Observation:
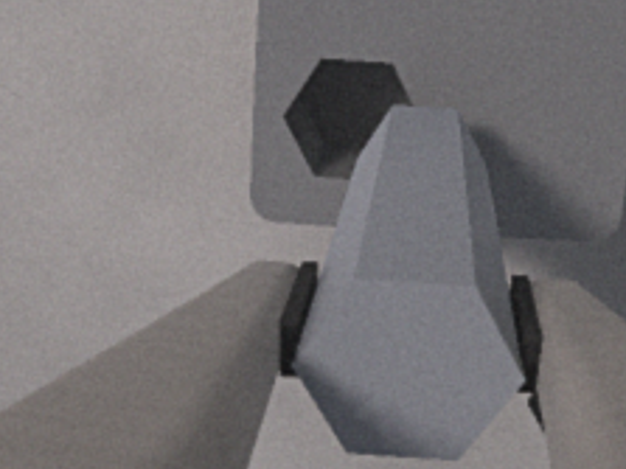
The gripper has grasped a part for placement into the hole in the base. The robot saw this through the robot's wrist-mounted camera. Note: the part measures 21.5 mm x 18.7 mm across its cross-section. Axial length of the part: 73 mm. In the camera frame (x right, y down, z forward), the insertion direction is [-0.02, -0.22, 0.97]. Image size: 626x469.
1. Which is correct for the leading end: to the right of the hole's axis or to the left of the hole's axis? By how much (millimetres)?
11.8 mm right
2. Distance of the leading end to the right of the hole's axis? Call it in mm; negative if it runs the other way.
11.8
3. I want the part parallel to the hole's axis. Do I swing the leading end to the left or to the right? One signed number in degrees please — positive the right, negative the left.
-4
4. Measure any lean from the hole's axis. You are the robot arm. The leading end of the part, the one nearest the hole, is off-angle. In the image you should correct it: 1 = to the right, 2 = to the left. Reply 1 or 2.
2
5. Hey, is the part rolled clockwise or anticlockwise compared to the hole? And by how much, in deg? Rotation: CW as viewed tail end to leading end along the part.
1° anticlockwise
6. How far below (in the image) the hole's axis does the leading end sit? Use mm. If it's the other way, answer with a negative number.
4.7
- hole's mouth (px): (352,120)
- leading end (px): (422,161)
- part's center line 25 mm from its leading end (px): (419,209)
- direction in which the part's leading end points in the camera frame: [0.04, -0.22, 0.98]
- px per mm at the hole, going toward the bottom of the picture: 5.5
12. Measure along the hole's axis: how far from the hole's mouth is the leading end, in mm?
Can't tell exactly when looking along the axis: roughly 0 to 16 mm. A side view would settle it.
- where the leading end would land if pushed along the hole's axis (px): (419,146)
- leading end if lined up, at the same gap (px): (351,134)
